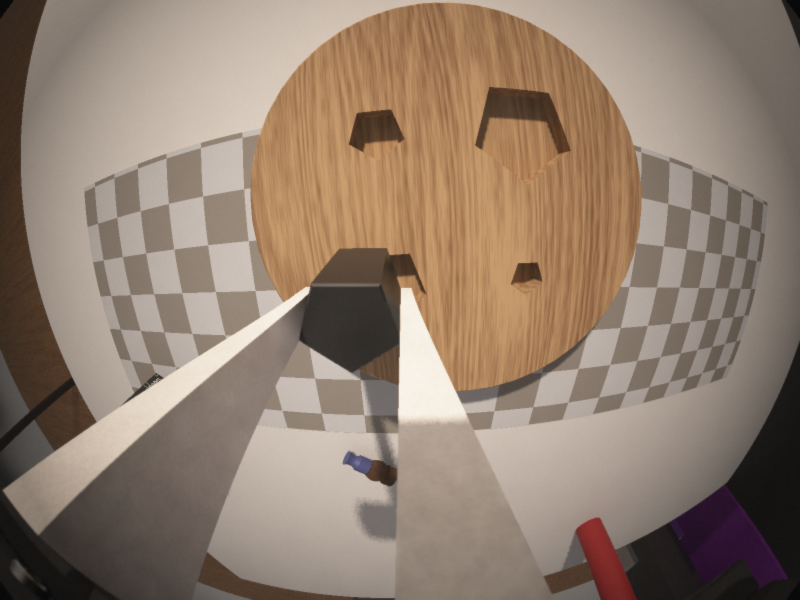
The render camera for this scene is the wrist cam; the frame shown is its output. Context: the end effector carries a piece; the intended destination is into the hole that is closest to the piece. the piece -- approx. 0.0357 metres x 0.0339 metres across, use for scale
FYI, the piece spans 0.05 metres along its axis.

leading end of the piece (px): [364, 279]
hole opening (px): [388, 286]
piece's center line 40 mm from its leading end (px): [351, 315]
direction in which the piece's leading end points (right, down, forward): [0.00, -0.38, 0.92]
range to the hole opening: 15.5 cm
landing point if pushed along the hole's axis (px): [366, 273]
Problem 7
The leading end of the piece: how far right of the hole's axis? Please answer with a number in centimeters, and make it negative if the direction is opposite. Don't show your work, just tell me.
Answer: -1.3
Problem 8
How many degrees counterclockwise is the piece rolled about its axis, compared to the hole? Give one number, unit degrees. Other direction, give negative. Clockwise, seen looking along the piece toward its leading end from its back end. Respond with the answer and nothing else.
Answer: -5
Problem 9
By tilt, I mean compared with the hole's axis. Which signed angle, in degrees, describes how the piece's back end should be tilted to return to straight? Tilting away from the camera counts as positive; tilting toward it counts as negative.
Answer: -3°
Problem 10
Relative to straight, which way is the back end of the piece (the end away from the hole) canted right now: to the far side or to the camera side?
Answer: Far side
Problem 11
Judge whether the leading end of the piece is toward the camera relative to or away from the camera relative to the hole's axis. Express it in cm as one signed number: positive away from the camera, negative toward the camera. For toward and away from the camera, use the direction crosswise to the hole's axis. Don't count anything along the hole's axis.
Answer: -0.3
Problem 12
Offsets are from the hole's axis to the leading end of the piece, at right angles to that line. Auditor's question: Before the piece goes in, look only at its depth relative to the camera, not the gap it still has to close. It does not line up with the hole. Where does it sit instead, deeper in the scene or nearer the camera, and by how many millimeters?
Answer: Nearer the camera, 3 mm
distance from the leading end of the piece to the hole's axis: 1.3 cm
